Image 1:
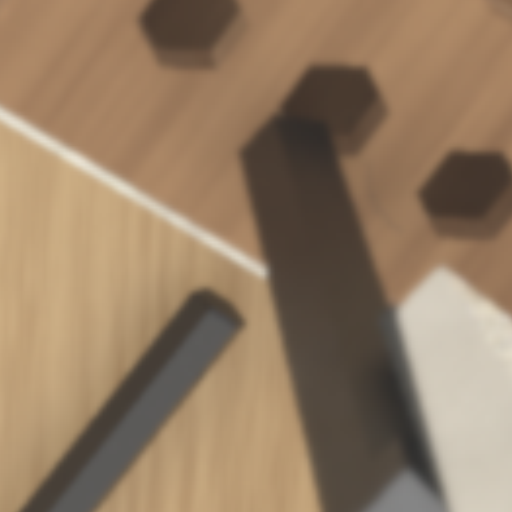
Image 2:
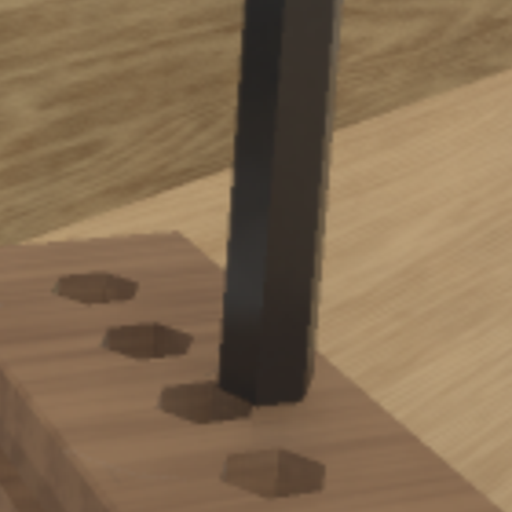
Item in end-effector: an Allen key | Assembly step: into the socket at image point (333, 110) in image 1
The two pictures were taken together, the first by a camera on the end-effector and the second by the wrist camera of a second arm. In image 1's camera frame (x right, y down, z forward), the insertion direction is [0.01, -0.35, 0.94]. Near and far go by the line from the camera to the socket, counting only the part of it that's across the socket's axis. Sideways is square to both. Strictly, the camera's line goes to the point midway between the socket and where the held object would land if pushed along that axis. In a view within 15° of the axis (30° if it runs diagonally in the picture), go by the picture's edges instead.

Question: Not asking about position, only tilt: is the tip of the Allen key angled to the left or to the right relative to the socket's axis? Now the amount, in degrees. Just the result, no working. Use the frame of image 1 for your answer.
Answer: 0.8 degrees right
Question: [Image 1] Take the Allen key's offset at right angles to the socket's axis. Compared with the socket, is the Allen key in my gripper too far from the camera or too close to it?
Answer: It's too far from the camera.
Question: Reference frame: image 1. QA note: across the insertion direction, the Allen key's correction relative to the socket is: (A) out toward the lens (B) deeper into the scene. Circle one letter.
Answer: A
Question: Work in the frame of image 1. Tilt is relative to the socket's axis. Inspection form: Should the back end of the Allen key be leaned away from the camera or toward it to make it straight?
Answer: The back end should be leaned 3.5° away from the camera.
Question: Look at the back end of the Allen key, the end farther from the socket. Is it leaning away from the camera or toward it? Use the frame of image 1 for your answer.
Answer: Toward it
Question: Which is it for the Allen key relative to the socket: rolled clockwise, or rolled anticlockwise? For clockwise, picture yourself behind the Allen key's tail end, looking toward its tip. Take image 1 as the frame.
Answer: clockwise
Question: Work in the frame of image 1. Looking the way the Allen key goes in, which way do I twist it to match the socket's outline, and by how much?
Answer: Counterclockwise, 6.2°
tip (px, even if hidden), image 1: [289, 158]
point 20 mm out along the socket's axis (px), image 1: [375, 215]
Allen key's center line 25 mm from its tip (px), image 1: [325, 281]
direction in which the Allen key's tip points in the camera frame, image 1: [0.04, -0.30, 0.95]
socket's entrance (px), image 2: [205, 402]
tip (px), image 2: [265, 387]
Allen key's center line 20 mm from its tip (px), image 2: [283, 143]
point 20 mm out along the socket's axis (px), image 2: [222, 151]
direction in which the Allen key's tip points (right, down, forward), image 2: [-0.07, 0.98, 0.18]
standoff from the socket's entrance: 1.0 mm
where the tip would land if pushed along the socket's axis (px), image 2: [264, 399]
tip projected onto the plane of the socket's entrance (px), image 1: [288, 153]
